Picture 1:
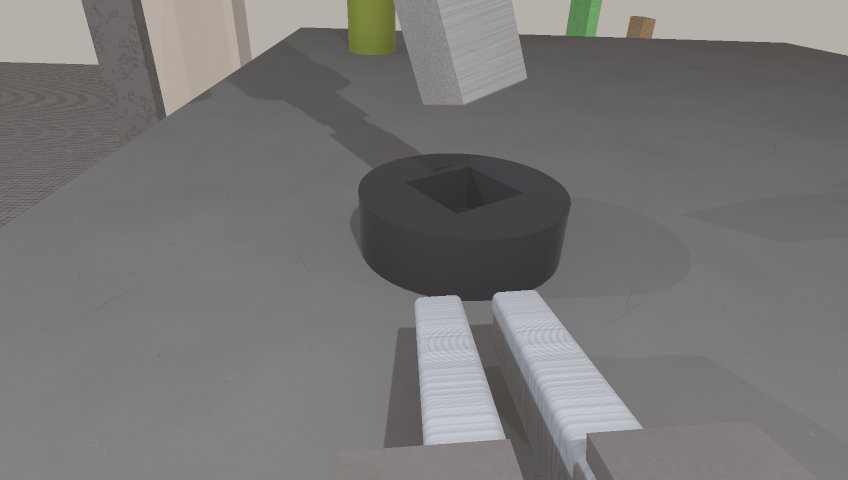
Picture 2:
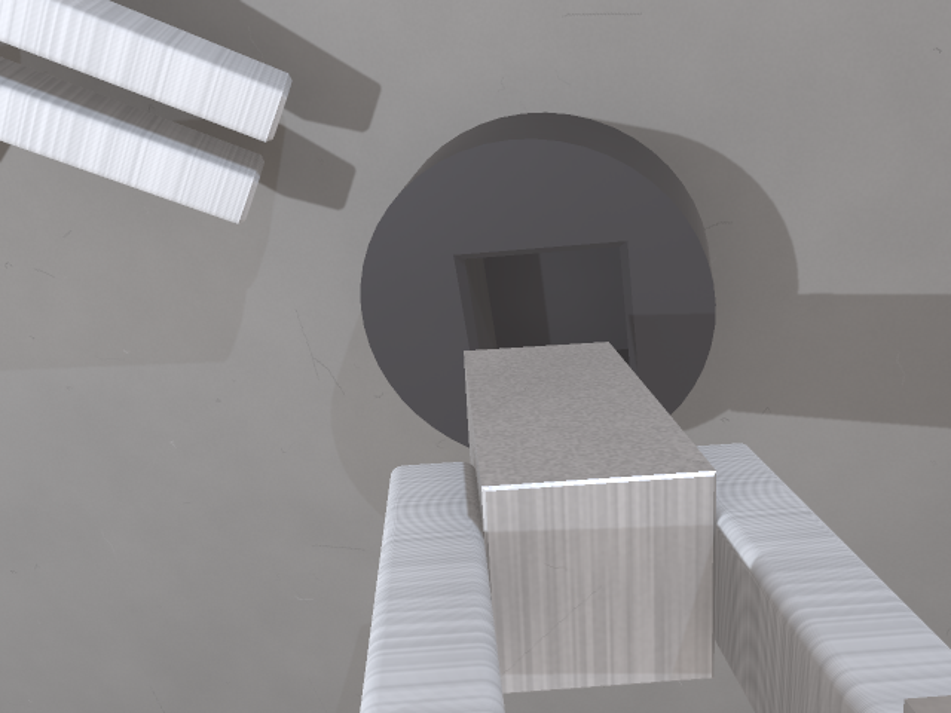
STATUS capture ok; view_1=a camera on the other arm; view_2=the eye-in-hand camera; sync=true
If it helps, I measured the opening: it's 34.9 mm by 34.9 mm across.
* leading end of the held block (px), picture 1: [473, 93]
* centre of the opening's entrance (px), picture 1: [464, 184]
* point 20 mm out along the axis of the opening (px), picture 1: [467, 134]
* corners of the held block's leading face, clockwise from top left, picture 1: [424, 105], [481, 82], [525, 79], [464, 105]
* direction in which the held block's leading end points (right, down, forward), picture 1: [0.28, 0.87, 0.40]
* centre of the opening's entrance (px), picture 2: [548, 327]
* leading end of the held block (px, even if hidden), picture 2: [538, 415]
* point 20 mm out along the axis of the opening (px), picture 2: [538, 368]
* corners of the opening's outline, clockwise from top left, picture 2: [462, 262], [619, 249], [631, 389], [485, 396]
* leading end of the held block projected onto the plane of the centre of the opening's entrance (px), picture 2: [555, 335]
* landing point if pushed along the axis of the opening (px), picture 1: [466, 181]
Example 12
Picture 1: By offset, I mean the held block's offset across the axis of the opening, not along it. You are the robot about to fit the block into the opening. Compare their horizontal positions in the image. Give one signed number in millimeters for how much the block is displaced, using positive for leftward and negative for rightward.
-0.8 mm
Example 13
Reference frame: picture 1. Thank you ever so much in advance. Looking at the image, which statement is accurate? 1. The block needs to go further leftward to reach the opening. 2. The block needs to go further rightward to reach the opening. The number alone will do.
1
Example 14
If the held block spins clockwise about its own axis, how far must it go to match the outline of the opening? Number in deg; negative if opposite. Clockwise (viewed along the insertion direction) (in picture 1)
-5
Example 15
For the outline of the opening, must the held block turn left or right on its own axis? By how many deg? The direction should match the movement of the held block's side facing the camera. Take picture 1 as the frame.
5° right
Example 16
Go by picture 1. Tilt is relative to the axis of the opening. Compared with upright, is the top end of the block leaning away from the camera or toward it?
away
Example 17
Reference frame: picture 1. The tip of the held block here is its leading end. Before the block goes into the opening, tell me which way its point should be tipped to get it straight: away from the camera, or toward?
Away
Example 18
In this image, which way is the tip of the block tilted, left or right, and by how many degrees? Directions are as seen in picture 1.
Right, 19 degrees
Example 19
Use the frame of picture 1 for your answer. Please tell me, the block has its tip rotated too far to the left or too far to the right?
Too far to the right.
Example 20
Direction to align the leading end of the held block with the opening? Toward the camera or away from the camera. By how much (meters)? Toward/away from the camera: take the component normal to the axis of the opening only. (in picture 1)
0.0026 m toward
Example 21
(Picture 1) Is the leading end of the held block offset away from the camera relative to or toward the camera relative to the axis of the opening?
away
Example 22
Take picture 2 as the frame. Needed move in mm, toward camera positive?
1.8 mm
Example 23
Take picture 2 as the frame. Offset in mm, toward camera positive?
-1.8 mm
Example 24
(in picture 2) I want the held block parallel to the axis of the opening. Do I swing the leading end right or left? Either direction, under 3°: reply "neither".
right
